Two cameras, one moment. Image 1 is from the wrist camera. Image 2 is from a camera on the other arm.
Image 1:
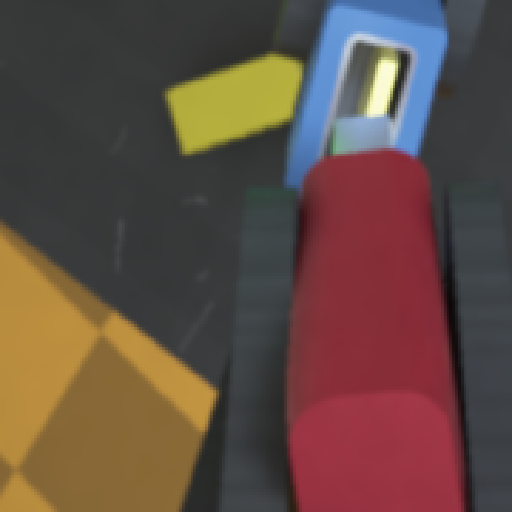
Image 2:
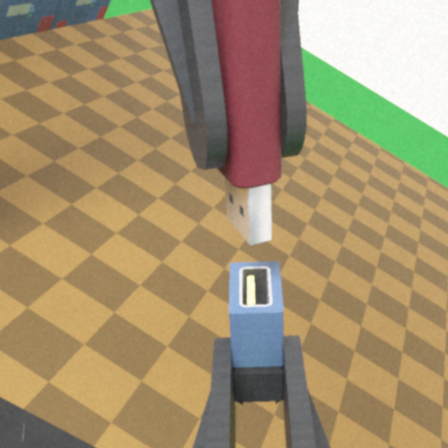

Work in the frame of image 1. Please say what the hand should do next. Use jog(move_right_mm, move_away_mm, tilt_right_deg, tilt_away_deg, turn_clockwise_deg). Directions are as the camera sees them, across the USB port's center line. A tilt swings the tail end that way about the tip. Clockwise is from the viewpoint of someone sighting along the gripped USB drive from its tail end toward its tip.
jog(-0.3, -2.2, 0, 0, 22)
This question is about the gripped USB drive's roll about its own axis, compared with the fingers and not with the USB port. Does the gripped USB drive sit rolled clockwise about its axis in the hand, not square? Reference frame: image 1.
No
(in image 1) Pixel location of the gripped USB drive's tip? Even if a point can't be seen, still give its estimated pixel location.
(371, 186)
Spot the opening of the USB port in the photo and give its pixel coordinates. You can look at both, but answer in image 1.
(365, 114)
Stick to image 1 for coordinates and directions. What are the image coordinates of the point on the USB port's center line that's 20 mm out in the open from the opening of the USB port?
(367, 195)
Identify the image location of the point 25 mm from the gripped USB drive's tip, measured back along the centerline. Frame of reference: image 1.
(375, 313)
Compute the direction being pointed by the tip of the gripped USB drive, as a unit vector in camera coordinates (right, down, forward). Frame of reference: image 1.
[0.04, -0.18, 0.98]
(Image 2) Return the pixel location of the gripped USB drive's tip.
(248, 228)
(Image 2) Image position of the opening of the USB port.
(255, 286)
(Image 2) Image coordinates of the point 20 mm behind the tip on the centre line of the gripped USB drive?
(244, 129)
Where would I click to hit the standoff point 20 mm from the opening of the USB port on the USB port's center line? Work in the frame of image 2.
(252, 195)
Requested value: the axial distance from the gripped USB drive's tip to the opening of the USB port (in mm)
11.8
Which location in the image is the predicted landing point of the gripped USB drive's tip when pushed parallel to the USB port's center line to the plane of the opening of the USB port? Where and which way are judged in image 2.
(250, 280)
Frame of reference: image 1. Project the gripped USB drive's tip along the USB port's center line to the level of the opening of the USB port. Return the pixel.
(370, 139)
